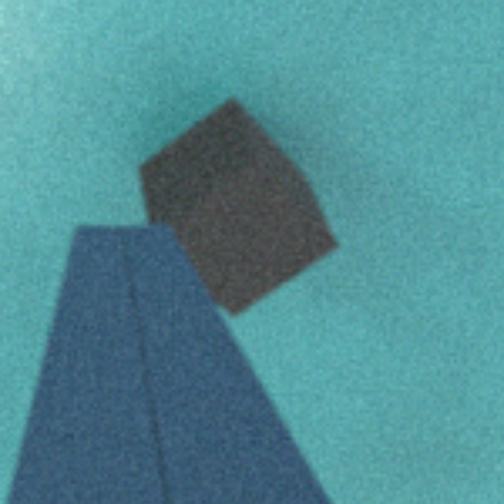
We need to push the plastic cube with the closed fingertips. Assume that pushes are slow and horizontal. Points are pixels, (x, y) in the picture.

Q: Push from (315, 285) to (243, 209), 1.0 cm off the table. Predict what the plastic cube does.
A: It slides along with almost no turn.
